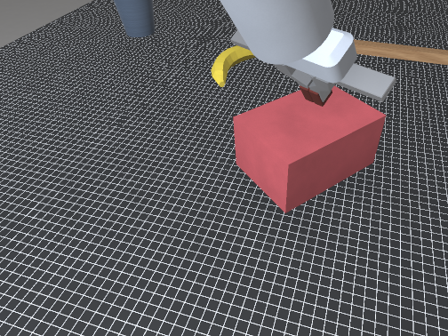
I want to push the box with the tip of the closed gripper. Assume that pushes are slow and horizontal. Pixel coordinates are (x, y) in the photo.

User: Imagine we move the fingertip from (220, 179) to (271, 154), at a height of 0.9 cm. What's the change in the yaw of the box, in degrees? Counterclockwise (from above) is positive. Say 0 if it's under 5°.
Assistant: -11
